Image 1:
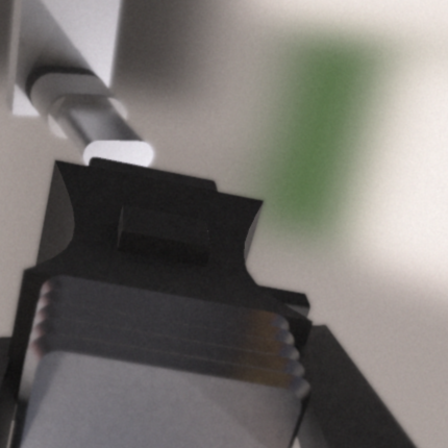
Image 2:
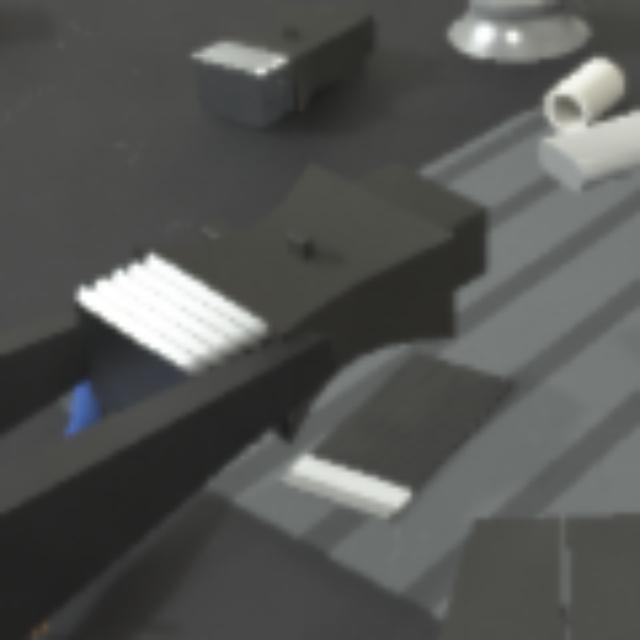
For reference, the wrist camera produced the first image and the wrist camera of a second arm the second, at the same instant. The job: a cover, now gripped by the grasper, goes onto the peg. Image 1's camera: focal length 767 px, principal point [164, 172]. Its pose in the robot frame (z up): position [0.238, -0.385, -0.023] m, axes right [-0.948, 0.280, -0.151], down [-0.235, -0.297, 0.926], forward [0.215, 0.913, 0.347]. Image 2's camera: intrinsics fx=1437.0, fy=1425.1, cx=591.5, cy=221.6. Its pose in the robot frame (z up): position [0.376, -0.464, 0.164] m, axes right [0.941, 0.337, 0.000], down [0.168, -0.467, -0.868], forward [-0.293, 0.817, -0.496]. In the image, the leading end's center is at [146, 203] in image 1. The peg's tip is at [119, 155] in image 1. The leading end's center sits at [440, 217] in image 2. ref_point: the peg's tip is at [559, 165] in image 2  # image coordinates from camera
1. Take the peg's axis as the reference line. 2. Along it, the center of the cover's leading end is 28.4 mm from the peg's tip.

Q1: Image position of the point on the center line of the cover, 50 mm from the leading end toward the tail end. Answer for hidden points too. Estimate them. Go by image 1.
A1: [151, 356]
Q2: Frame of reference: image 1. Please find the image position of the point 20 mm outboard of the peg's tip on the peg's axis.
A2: [148, 191]
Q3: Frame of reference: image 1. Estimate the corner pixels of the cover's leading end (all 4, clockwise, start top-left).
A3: [90, 154], [217, 180], [199, 249], [75, 226]
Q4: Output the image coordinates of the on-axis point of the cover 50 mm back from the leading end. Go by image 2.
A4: [226, 335]
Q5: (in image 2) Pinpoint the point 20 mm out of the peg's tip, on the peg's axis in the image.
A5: [470, 192]
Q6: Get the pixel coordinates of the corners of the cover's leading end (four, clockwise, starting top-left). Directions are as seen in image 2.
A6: [392, 160], [490, 207], [488, 274], [394, 226]
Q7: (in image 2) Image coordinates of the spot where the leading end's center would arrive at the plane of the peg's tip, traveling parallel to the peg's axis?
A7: [569, 177]
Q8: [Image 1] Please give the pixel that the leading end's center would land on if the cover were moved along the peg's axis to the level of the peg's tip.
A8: [104, 150]
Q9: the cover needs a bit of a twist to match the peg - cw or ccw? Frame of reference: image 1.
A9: ccw
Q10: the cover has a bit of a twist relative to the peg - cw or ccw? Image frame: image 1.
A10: cw
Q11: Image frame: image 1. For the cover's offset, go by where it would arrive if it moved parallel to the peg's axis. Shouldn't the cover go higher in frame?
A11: No
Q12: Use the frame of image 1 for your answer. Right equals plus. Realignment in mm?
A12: 3.3 mm
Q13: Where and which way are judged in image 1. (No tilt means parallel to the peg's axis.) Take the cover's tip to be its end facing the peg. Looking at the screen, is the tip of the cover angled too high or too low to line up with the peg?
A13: Too low
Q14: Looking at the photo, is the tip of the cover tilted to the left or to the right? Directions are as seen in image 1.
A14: To the right.
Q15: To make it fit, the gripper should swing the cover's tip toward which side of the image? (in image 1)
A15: Left
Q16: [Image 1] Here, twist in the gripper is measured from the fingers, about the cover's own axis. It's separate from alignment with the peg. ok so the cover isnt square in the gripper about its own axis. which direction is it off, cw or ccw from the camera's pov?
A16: cw
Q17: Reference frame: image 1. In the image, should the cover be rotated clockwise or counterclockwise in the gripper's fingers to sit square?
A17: counterclockwise
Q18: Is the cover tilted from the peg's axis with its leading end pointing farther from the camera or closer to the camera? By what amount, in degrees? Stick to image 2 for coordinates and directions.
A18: Farther, 16°
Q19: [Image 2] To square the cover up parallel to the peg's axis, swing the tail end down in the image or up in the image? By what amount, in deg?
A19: Up, 10°
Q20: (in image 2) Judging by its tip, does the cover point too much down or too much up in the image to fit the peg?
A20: up
